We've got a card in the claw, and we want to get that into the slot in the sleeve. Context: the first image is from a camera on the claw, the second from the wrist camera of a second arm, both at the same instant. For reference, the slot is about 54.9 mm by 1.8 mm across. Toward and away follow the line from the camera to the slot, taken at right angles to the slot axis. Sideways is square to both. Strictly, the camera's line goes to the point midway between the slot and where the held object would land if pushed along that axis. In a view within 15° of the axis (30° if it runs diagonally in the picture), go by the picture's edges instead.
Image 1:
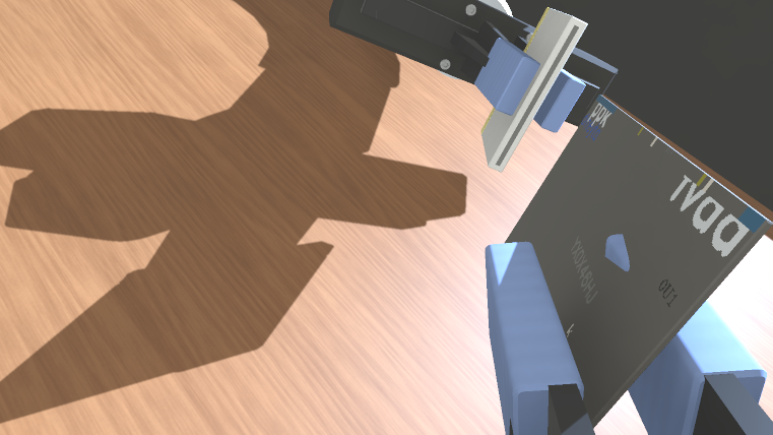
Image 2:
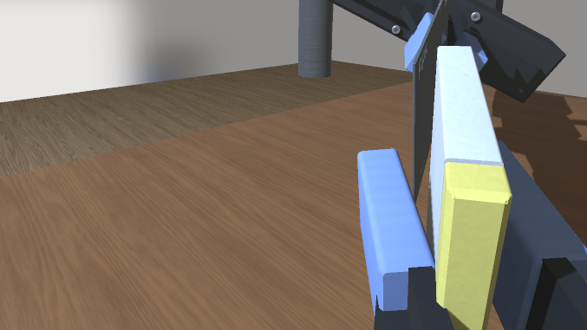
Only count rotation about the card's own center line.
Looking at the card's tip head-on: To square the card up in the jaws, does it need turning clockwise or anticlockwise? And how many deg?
clockwise, 31.9°
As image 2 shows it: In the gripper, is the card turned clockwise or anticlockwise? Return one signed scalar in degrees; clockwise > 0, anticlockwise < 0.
-31.9
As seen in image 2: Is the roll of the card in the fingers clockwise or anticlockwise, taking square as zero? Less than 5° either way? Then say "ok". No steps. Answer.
anticlockwise
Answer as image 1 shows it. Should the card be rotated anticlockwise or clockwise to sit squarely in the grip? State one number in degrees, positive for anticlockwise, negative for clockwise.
31.9
